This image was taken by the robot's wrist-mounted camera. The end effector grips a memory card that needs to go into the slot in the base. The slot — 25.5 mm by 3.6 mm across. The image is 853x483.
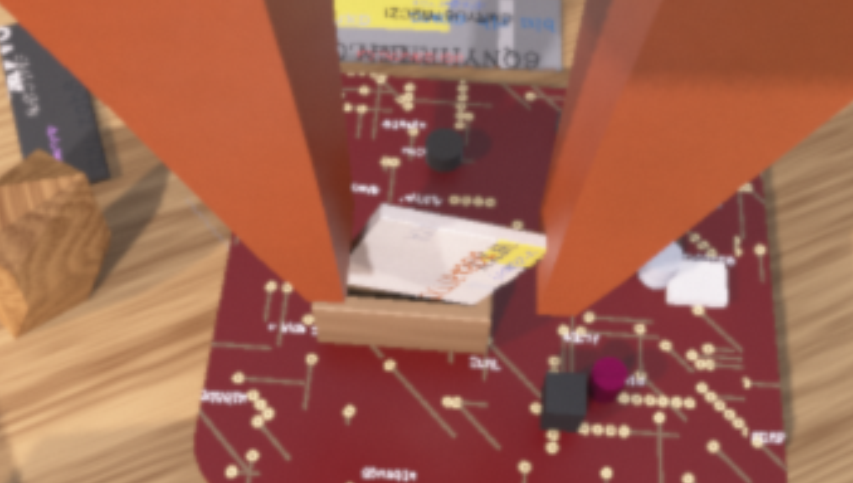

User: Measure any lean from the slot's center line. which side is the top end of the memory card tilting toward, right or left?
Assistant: right

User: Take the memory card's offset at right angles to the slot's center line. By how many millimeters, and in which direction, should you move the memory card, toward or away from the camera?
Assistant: 5.0 mm away from the camera

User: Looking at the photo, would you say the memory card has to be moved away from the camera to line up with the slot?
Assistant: Yes

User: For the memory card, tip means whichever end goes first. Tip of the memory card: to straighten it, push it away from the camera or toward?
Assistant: Toward

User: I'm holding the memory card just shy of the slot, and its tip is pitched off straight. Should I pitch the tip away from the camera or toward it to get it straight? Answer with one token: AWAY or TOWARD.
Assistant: TOWARD

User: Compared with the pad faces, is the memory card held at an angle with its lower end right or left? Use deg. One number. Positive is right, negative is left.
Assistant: -17

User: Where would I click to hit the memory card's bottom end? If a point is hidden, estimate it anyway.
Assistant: (403, 286)

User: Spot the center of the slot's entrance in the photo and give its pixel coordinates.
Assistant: (403, 291)

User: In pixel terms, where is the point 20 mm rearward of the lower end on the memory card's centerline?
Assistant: (441, 252)

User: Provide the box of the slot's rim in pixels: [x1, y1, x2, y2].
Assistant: [328, 277, 477, 306]

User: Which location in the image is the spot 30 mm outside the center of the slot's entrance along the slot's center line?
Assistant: (401, 197)

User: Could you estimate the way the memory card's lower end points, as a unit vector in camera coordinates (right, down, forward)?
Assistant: [-0.31, 0.23, 0.92]

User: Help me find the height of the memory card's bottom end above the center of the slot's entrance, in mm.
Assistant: 11.4

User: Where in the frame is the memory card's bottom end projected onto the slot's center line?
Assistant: (402, 259)

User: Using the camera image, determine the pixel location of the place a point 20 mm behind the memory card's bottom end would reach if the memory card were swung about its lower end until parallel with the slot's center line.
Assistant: (401, 222)

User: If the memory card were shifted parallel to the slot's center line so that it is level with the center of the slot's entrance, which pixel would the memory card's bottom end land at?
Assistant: (403, 317)

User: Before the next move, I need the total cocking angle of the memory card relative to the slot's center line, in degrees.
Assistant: 21
